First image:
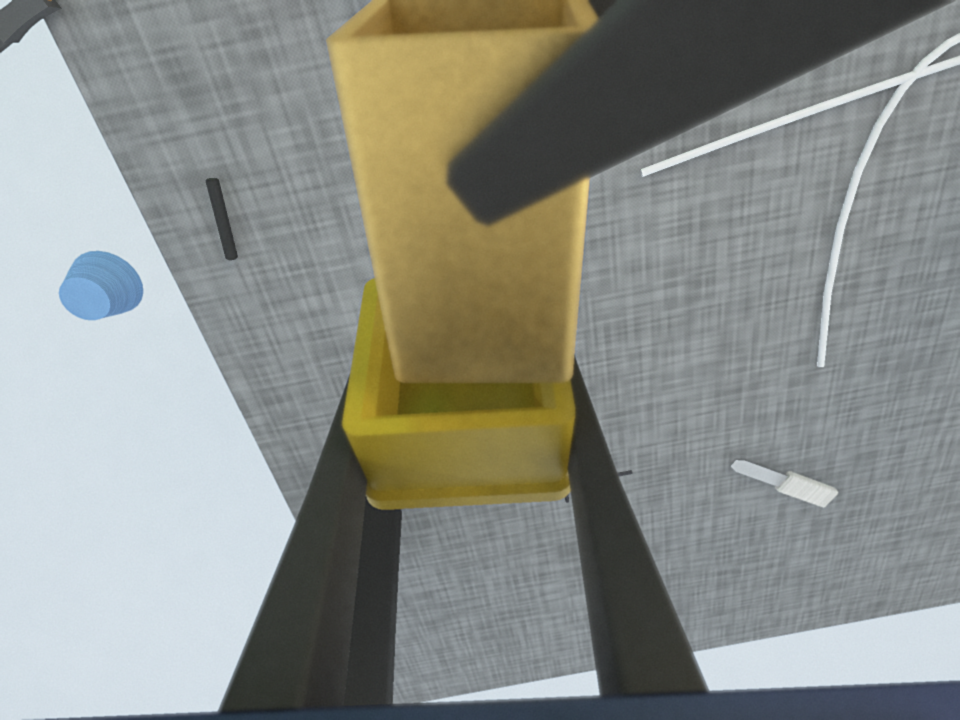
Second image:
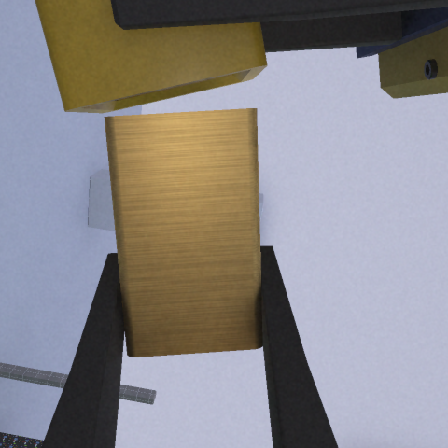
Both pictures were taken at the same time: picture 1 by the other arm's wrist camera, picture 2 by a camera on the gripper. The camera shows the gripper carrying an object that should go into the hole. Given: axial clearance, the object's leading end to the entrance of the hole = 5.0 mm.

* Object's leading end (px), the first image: (485, 327)
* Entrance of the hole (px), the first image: (457, 341)
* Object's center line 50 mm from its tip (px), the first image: (469, 13)
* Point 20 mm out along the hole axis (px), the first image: (447, 261)
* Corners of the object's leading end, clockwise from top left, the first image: (417, 283), (561, 281), (573, 382), (393, 382)
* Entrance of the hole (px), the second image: (171, 93)
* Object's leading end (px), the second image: (180, 114)
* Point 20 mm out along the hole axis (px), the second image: (189, 179)
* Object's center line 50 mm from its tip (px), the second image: (193, 325)
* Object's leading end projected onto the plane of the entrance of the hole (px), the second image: (175, 90)
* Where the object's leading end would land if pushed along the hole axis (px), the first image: (487, 344)
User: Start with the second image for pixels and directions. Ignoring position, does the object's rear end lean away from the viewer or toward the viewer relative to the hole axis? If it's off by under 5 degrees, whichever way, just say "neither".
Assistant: neither
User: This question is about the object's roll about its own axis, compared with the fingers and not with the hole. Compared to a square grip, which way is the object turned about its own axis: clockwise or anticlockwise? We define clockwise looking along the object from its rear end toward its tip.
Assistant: Clockwise
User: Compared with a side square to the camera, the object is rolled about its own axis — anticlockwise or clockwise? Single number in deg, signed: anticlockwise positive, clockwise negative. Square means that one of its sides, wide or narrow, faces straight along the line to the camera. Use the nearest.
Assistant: 0
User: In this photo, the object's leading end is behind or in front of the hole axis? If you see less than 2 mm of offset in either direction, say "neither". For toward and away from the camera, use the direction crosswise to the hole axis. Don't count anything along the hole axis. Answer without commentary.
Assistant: In front
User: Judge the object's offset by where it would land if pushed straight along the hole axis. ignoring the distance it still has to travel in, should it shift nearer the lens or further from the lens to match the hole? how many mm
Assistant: further from the lens, 5.7 mm
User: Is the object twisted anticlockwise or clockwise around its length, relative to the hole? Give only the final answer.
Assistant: Clockwise
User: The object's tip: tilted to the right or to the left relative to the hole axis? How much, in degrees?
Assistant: Right, 9 degrees
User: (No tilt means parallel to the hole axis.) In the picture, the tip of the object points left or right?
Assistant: right
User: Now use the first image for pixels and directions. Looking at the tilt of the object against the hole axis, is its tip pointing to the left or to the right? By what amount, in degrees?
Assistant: Left, 1 degree
